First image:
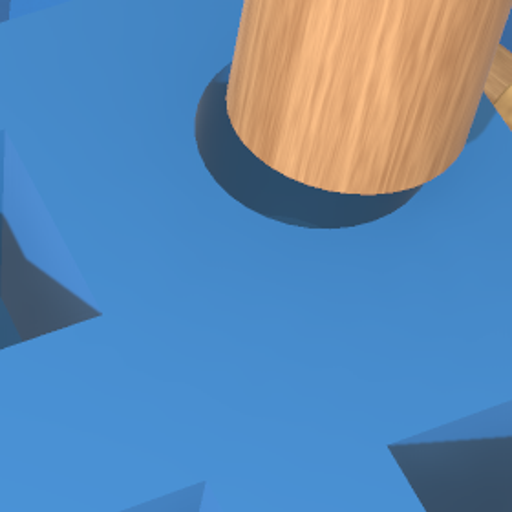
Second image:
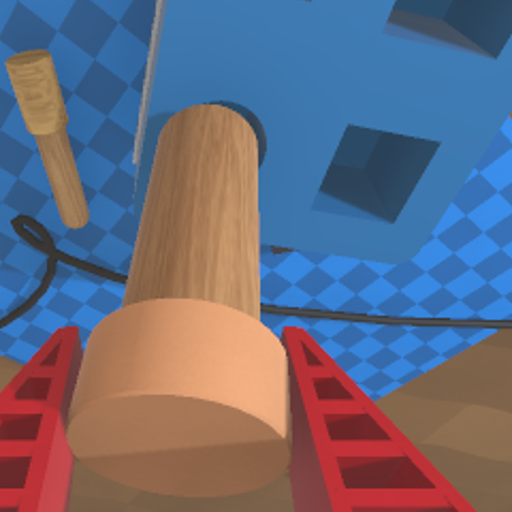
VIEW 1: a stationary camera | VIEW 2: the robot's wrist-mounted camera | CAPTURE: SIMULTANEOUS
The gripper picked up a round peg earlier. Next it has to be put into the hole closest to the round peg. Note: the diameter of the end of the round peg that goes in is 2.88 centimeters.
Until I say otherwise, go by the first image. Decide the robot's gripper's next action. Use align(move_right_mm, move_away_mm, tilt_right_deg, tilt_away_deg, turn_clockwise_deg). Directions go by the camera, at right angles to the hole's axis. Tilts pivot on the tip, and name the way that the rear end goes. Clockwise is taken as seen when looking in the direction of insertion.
align(-3.0, -1.7, 0, -8, 0)
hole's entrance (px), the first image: [315, 131]
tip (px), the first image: [346, 108]
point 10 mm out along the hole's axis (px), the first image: [328, 76]
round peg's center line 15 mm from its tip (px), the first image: [373, 9]
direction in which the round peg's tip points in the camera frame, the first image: [-0.01, 0.61, 0.79]
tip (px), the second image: [207, 151]
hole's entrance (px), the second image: [217, 149]
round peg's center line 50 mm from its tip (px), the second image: [194, 274]
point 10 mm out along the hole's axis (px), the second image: [219, 166]
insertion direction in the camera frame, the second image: [0.00, -0.68, 0.73]
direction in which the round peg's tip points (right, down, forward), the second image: [0.10, -0.74, 0.66]
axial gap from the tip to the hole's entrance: 3.3 mm
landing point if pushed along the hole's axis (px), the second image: [206, 146]
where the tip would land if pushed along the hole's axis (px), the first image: [342, 126]

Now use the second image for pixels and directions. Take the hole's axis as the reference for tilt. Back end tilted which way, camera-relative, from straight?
Away from the camera.
